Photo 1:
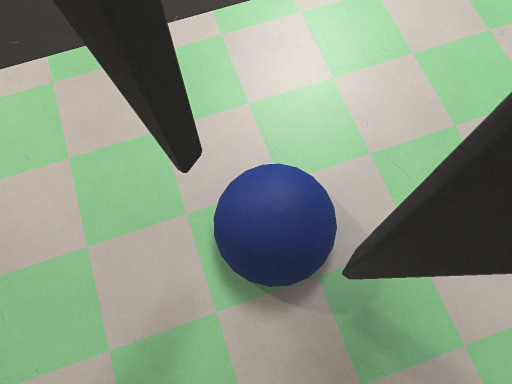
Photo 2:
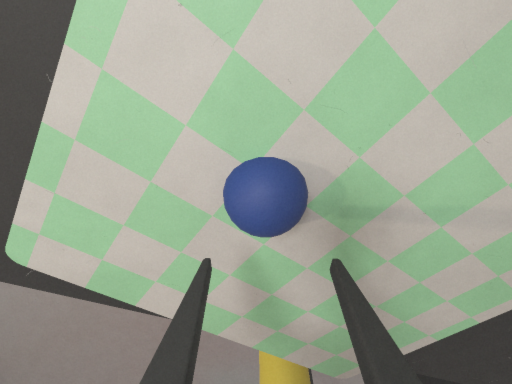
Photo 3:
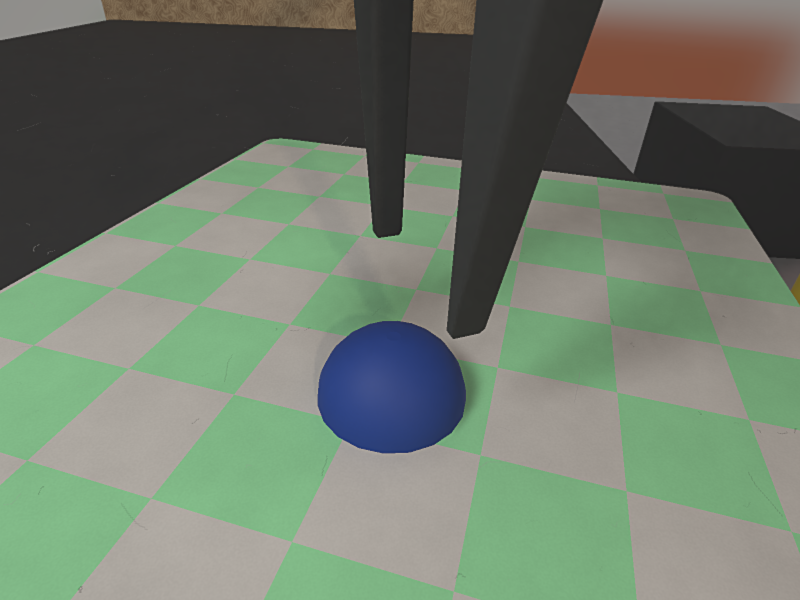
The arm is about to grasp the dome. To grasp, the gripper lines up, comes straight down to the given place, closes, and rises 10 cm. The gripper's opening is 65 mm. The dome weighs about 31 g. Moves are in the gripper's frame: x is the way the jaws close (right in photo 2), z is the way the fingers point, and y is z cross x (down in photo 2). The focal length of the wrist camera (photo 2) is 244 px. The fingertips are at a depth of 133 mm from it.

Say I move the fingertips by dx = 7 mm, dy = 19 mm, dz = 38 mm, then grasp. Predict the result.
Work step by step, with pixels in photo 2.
Open fingertips: [231, 238] and [322, 239]
Their height above the table: 14 mm
Way in: clear.
The fingers overlap it by 4 mm from their tips.
They only catch its edge, so the first finger pushes it aside.
Answer: A finger catches its edge, and pushes it aside.

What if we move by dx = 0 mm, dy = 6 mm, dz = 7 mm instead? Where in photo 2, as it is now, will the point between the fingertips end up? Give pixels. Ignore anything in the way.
[270, 261]
